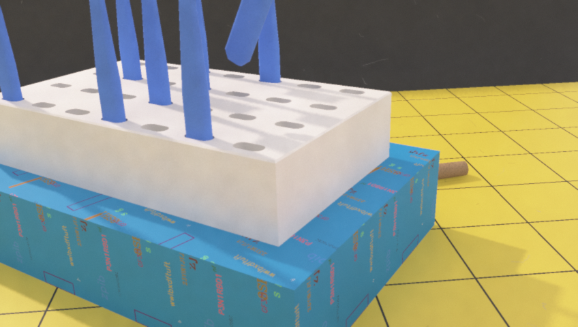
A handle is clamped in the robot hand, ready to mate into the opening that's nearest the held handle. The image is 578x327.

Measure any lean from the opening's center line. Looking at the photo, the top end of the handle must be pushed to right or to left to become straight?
left

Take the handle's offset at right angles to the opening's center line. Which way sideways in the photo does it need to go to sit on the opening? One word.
right

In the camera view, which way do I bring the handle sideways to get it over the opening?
To the right

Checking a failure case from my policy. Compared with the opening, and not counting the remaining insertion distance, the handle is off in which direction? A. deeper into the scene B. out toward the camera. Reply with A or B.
B

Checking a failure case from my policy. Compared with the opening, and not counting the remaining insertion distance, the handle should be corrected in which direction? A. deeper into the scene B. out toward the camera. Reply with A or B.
A

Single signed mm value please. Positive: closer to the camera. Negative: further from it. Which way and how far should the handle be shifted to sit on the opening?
-4.9

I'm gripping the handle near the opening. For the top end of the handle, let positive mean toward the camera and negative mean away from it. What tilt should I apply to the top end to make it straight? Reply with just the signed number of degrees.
-12.3
